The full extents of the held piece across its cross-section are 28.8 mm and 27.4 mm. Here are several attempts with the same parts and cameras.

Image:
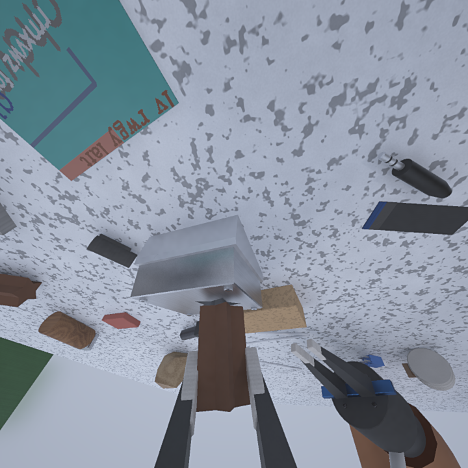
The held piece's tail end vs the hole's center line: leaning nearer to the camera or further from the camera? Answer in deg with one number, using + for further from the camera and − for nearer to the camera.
-1.7
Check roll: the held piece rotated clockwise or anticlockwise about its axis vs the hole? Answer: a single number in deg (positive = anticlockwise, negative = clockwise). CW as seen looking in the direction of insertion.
-1.3
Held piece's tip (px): (220, 307)
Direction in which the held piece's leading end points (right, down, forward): [-0.06, -0.82, 0.58]

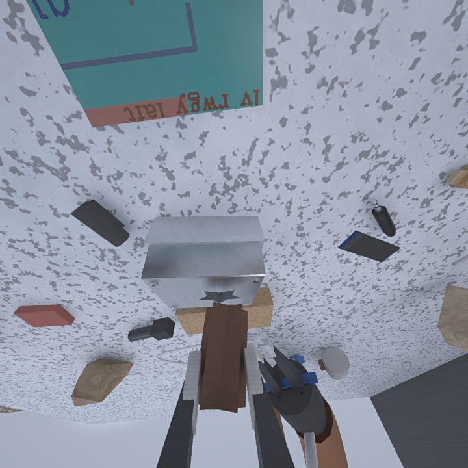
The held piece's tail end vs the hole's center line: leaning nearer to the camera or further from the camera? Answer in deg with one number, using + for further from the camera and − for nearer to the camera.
0.0
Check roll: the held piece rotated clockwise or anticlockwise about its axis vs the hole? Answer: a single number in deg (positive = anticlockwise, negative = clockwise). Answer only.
0.0
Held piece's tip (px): (227, 307)
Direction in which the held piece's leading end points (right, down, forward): [0.07, -0.81, 0.58]

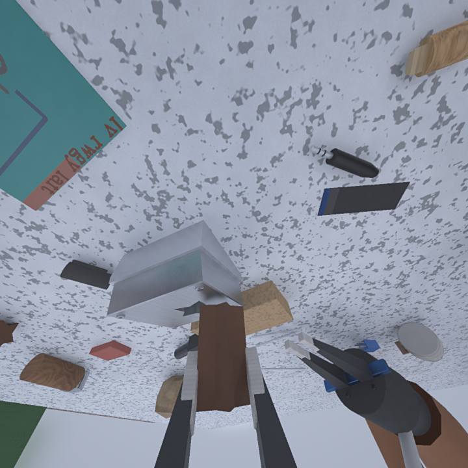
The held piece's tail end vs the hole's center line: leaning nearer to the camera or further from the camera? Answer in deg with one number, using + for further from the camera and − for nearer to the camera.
3.5
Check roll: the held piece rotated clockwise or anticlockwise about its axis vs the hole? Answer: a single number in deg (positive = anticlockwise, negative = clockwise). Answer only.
-3.2
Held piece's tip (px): (220, 307)
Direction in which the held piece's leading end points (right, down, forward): [-0.06, -0.82, 0.58]

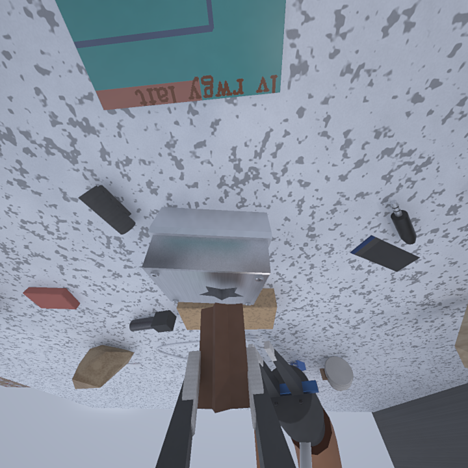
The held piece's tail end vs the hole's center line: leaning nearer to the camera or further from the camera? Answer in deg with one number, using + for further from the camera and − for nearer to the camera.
-0.4
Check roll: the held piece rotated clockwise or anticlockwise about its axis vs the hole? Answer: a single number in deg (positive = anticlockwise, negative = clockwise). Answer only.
-15.6
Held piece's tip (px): (223, 307)
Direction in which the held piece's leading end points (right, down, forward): [-0.06, -0.82, 0.58]

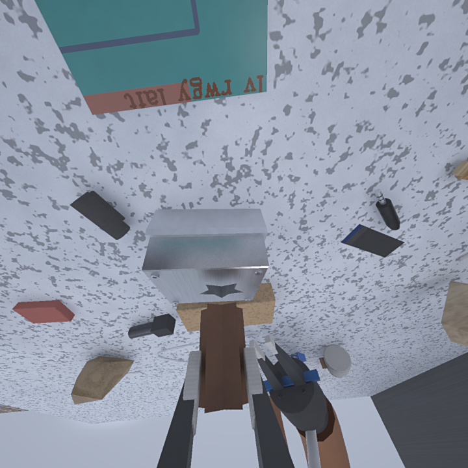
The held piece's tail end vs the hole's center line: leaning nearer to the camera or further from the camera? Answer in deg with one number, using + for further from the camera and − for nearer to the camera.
0.0
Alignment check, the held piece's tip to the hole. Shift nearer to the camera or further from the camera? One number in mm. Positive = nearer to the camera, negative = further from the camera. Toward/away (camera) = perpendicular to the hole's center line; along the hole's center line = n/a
0.0
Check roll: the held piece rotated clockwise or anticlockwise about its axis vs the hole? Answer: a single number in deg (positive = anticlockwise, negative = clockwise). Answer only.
0.0
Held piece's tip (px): (221, 307)
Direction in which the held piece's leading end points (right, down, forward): [-0.06, -0.82, 0.58]

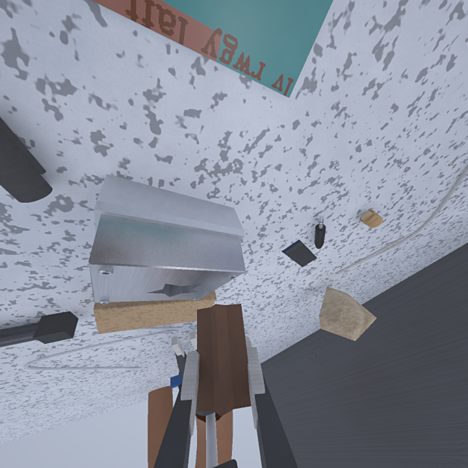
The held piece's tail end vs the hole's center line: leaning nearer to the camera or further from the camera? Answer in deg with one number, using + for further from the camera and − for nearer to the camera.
-0.9
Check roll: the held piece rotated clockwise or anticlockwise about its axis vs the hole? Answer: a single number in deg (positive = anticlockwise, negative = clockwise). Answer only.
2.7
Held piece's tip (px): (220, 307)
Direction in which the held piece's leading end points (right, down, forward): [-0.10, -0.85, 0.51]

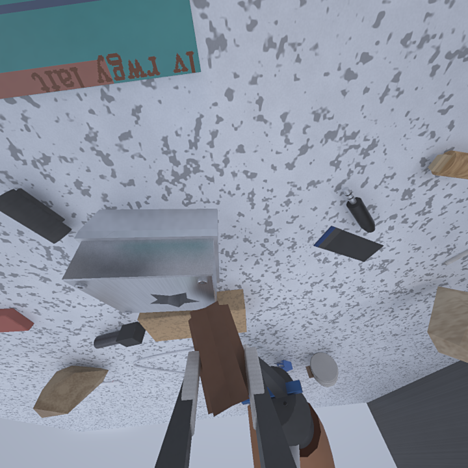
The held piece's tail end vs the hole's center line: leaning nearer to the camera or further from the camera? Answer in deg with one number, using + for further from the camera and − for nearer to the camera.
-4.3
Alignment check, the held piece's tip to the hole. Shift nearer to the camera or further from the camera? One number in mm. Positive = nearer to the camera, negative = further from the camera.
5.9
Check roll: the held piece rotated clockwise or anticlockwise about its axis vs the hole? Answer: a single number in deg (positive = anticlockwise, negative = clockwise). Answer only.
5.6
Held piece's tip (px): (207, 310)
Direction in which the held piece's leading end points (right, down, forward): [-0.36, -0.75, 0.55]

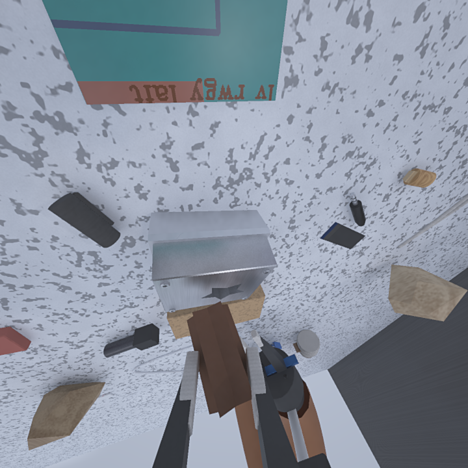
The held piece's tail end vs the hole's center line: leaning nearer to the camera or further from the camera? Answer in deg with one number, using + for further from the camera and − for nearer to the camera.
1.4
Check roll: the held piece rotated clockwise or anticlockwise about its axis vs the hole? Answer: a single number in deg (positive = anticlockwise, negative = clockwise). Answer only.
7.1
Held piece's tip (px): (207, 310)
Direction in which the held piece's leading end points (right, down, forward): [-0.37, -0.79, 0.49]
